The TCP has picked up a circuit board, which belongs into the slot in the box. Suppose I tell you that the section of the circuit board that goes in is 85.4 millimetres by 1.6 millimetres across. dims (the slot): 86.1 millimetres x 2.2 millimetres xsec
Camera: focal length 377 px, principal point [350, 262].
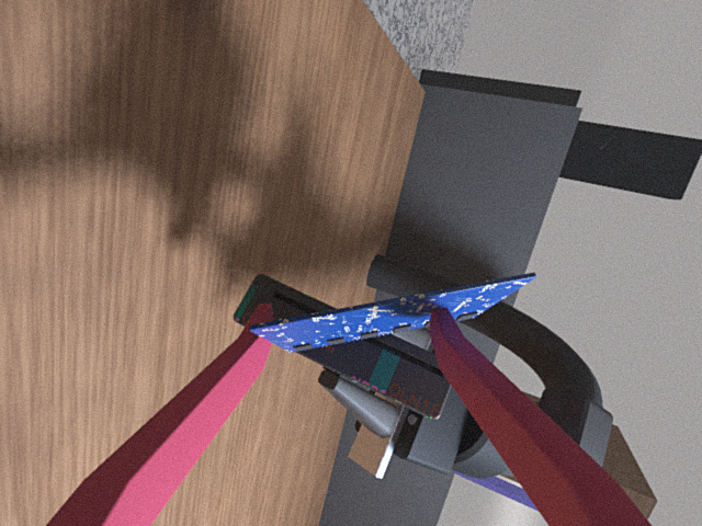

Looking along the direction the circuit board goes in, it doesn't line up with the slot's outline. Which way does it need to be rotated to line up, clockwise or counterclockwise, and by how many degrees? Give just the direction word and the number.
clockwise 35.8

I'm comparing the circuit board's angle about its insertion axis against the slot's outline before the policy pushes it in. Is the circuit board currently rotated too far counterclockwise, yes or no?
Yes.

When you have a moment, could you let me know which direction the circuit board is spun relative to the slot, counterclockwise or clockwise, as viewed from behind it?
Counterclockwise

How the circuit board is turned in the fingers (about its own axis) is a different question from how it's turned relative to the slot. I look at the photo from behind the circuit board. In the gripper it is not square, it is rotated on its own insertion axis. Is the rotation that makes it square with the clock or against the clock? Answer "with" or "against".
with

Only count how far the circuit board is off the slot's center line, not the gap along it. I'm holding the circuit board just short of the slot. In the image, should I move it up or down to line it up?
up

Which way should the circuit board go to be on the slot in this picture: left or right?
left

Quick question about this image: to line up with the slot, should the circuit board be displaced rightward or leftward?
It should be displaced leftward.
